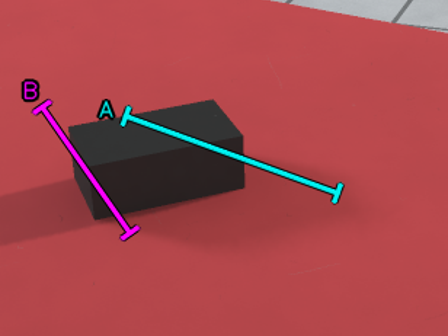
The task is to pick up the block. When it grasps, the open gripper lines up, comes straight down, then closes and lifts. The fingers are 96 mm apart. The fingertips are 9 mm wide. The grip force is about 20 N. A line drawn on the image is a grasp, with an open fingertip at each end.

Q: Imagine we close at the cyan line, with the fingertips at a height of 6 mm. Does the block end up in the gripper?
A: No
